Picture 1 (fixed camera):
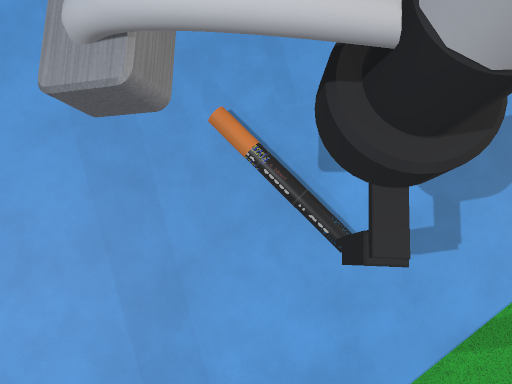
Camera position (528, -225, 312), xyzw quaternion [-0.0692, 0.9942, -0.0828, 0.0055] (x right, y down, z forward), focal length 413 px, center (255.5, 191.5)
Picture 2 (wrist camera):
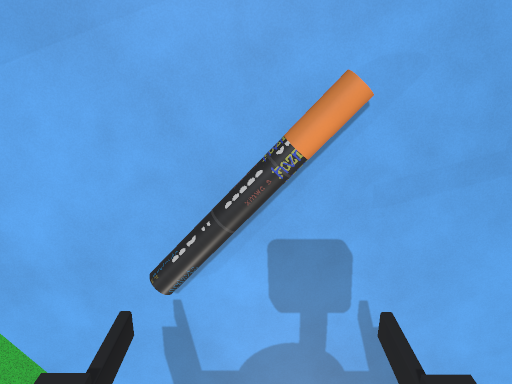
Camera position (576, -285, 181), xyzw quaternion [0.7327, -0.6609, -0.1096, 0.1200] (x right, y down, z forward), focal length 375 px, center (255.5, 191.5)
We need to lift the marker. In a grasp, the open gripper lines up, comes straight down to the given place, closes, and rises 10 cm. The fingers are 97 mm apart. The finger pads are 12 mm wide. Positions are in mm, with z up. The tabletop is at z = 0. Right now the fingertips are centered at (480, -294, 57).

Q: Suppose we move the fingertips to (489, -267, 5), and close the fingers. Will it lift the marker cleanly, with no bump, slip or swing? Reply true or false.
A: true

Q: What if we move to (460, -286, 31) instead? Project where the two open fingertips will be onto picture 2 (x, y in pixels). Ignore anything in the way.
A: (133, 318) and (336, 319)
